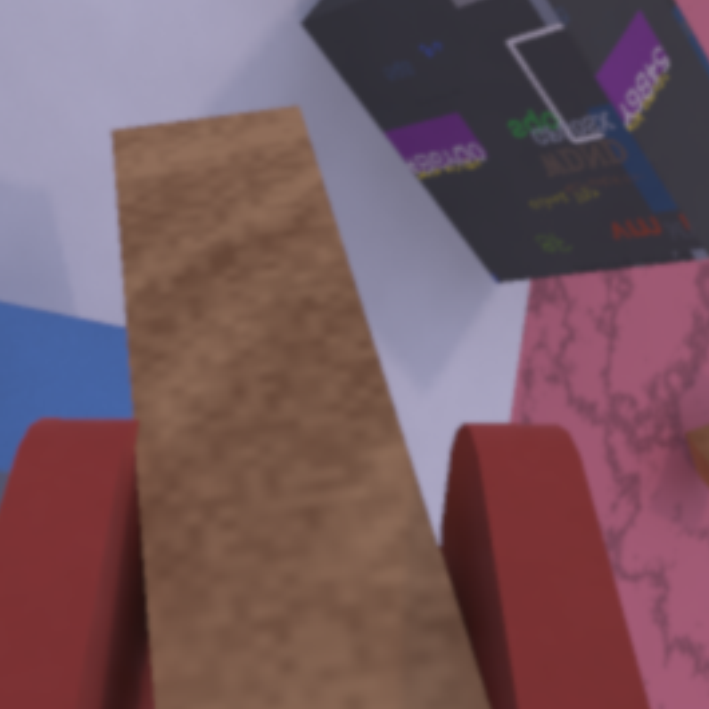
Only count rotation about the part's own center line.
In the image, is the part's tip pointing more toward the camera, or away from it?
away
